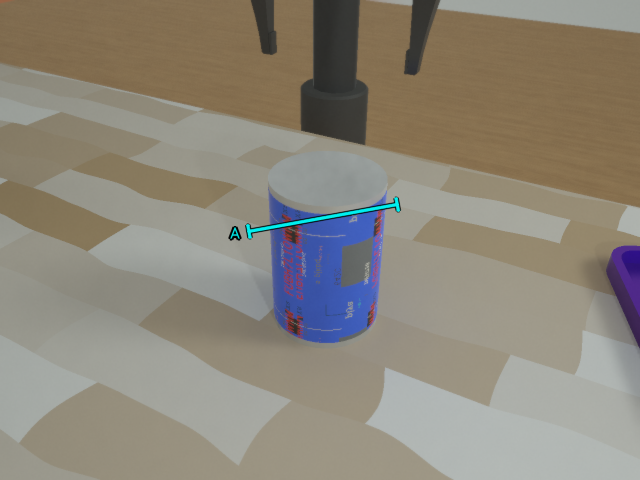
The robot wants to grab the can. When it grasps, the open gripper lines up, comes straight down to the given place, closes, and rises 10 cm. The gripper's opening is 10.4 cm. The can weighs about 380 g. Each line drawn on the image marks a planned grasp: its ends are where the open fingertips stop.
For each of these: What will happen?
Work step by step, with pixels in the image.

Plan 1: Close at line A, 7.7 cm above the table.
Open fingertips: (248, 231) and (397, 204)
Way in: clear.
The fingers overlap it by 3.3 cm from their tips.
Width at the pads: 7.3 cm
Once gripped, the pads press on it about 5° from head-on.
Weight: about 380 g
Center of mass: (326, 249), 0.6 cm horizontally from the middle of where it's gripped
The pads can hold that.
Answer: It's held firmly, and lifts cleanly.
